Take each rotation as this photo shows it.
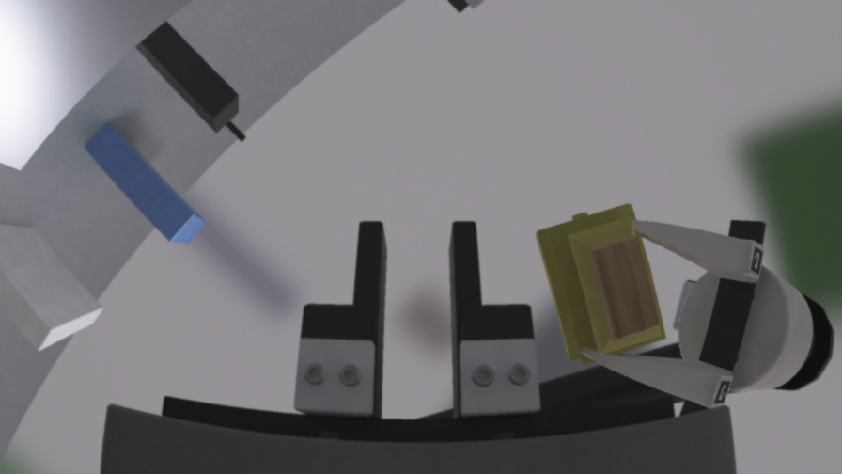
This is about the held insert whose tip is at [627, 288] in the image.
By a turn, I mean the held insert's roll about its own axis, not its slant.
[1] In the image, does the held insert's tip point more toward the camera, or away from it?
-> Toward
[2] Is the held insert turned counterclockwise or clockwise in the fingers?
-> Counterclockwise
